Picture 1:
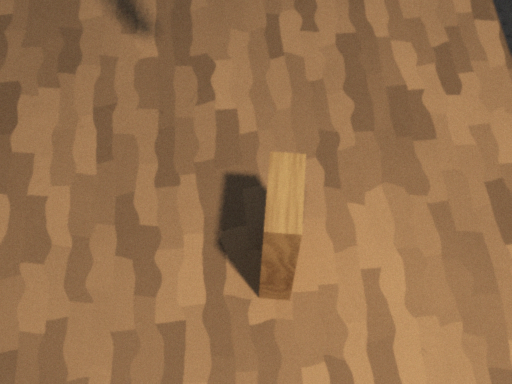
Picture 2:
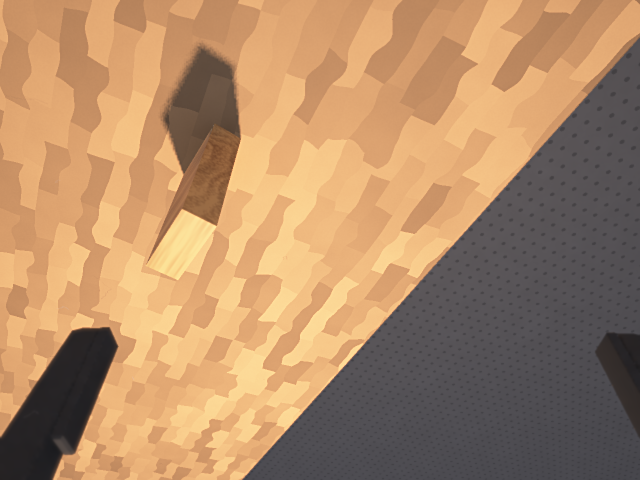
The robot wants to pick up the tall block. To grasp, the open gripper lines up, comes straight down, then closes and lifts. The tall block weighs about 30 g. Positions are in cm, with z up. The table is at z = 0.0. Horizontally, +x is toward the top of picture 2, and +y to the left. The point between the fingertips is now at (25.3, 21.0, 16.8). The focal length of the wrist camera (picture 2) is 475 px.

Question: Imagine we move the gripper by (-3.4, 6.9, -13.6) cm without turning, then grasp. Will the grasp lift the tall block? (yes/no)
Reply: no

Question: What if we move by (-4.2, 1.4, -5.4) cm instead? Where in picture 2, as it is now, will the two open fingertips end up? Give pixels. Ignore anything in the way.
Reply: (158, 289) and (452, 292)

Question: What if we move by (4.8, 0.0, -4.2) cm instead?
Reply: (117, 56) and (599, 60)

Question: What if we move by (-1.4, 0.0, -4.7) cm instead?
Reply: (176, 245) and (518, 248)

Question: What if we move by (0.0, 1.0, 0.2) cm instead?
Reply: (68, 341) and (558, 346)

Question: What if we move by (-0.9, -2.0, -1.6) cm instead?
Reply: (219, 308) and (634, 312)

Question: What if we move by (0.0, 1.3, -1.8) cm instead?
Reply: (87, 278) and (516, 282)
